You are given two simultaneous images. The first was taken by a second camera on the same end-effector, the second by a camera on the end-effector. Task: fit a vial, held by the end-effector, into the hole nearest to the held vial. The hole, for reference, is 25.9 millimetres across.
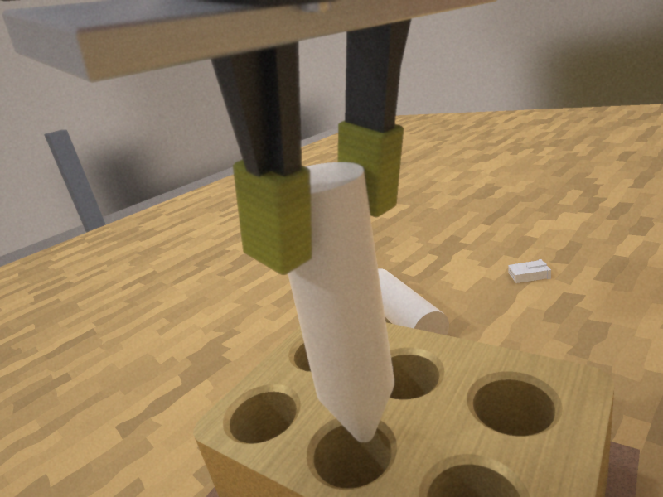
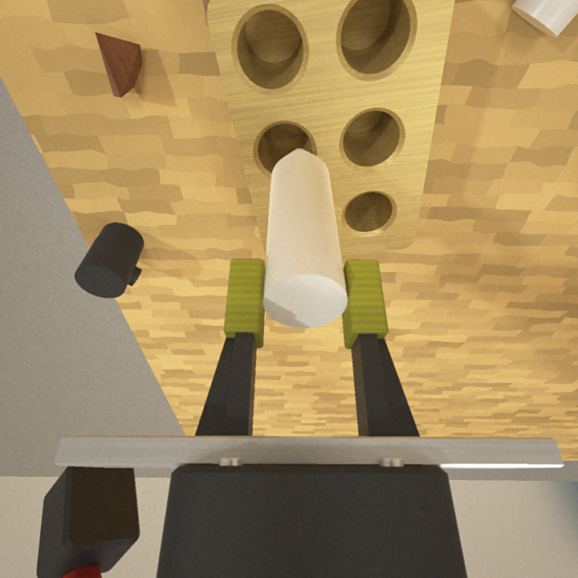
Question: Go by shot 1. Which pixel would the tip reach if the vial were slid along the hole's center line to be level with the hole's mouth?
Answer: [364, 435]
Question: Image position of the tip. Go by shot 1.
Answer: [364, 434]
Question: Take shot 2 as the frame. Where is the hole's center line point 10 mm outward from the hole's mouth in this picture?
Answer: [284, 164]
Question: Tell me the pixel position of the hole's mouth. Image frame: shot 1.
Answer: [351, 448]
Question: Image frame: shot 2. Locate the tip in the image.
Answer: [299, 154]
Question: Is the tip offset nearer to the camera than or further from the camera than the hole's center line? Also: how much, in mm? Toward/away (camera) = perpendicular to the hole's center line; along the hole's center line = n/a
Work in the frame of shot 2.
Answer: 0.5 mm further
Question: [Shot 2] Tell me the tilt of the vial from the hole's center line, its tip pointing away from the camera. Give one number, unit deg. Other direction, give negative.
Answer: -1
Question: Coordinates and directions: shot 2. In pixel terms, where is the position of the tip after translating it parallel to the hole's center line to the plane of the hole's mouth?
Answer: [299, 154]
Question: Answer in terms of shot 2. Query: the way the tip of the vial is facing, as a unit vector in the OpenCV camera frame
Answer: [0.00, -0.75, 0.67]
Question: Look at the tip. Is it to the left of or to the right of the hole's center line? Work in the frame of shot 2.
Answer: right
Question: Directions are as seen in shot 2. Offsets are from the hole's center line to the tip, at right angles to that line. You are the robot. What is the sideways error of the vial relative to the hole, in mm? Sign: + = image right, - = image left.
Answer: +6.7 mm
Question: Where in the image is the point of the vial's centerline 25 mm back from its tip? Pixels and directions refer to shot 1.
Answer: [353, 376]
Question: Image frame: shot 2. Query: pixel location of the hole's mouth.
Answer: [285, 153]
